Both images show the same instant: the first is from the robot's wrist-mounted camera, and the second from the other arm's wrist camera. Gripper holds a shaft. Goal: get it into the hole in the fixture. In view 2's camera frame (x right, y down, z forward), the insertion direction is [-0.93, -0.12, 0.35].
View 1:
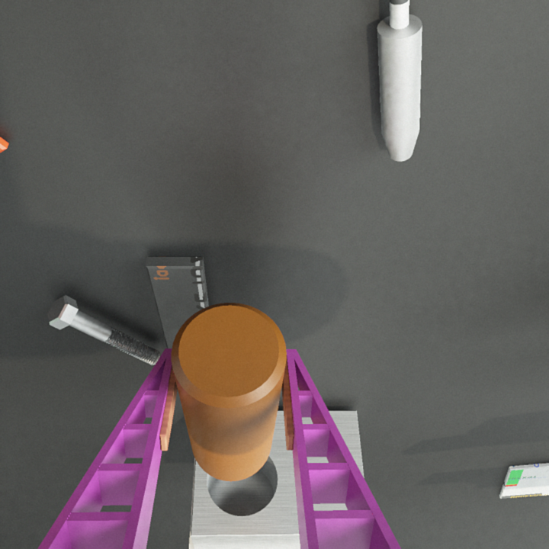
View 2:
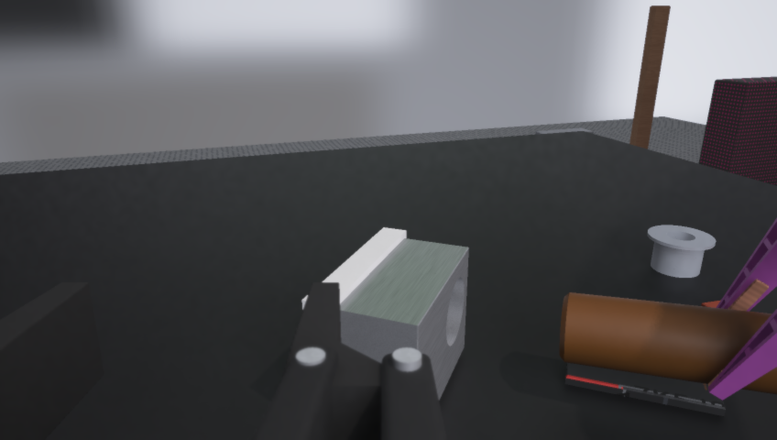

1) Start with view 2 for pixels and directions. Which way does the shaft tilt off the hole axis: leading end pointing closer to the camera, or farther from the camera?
farther
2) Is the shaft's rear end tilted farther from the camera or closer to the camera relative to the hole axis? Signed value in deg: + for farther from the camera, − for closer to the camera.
-1.9
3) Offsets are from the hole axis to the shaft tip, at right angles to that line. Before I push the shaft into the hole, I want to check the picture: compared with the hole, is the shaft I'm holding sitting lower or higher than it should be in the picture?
higher
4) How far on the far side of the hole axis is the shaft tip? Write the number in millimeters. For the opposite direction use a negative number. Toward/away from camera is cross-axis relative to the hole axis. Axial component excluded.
3.6
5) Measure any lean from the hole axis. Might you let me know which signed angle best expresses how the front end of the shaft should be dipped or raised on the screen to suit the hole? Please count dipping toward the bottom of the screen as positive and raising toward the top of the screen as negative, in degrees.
-3.1°
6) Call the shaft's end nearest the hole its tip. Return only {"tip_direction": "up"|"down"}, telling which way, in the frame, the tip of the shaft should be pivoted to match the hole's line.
{"tip_direction": "up"}
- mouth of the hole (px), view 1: (242, 478)
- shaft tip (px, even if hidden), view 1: (231, 441)
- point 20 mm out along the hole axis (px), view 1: (242, 463)
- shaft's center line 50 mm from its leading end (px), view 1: (230, 391)
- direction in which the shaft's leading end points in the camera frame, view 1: [-0.05, 0.54, 0.84]
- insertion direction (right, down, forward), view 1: [-0.05, 0.59, 0.81]
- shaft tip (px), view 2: (562, 326)
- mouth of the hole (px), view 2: (455, 311)
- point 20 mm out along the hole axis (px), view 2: (501, 319)
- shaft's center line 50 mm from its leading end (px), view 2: (699, 343)
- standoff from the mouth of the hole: 44.7 mm
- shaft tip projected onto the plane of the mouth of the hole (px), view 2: (458, 307)
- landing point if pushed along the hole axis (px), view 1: (232, 478)
